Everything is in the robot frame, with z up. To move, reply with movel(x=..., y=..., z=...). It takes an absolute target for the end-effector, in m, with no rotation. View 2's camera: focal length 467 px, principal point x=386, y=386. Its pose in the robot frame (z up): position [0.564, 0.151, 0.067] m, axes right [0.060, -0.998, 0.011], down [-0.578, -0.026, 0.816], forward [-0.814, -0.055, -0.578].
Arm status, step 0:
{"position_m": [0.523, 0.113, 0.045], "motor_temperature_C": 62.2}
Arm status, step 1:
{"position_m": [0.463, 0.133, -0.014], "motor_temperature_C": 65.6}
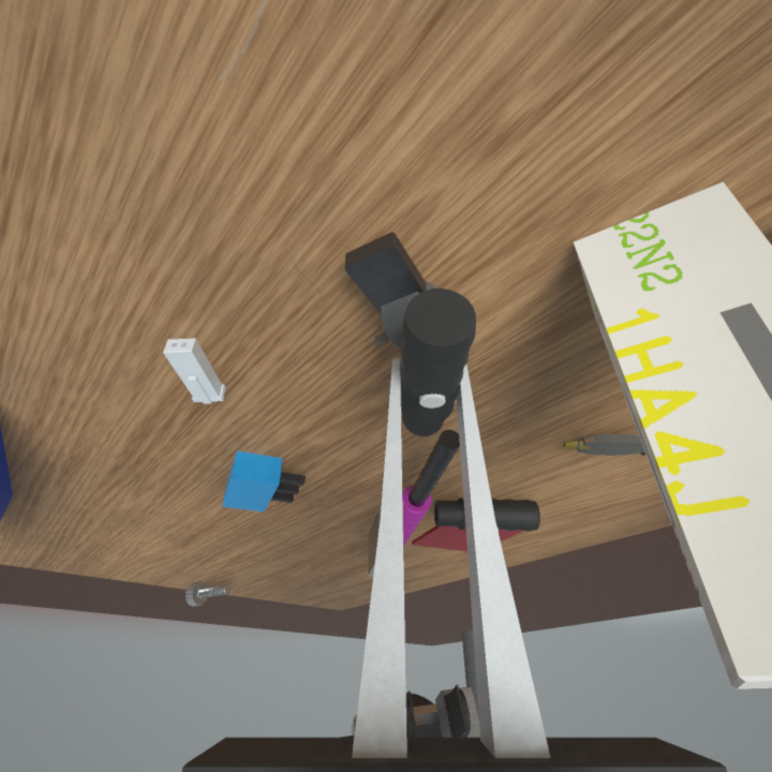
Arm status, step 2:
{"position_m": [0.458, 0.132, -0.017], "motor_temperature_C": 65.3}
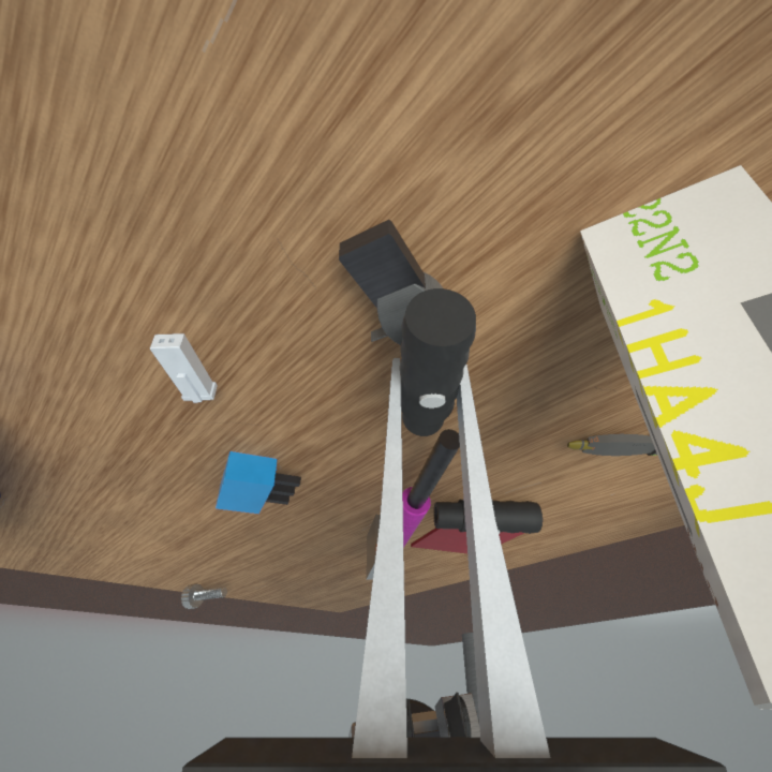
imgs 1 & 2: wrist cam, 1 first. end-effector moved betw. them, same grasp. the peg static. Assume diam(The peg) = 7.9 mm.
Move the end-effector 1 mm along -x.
movel(x=0.457, y=0.132, z=-0.017)
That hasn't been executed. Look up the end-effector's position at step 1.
[0.463, 0.133, -0.014]
